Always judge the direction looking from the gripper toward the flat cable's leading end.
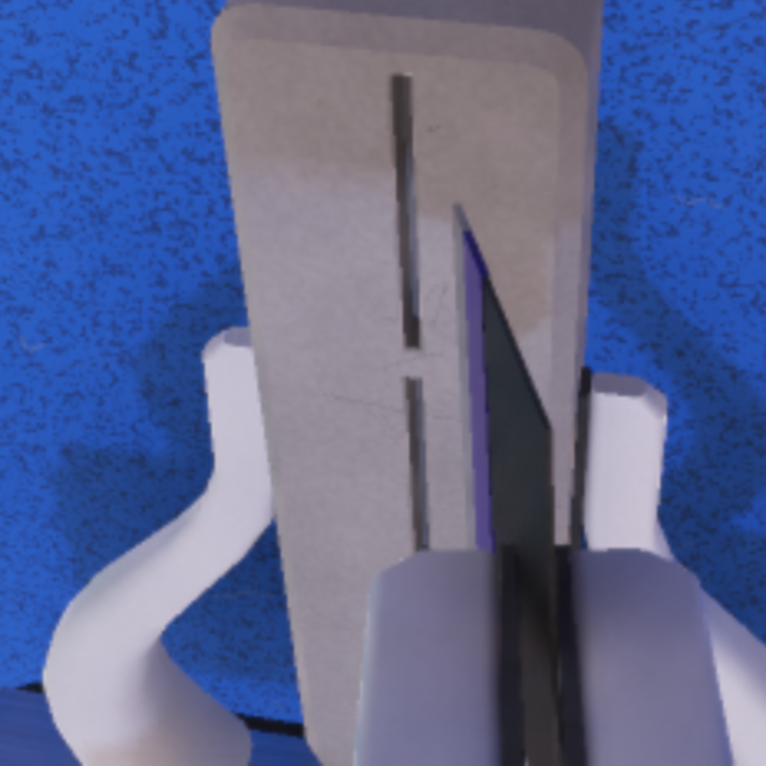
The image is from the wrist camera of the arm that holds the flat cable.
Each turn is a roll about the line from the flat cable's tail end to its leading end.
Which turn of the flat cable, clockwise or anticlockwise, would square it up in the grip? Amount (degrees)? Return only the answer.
clockwise, 2°

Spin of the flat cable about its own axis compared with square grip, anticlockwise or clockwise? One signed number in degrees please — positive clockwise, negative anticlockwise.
-2
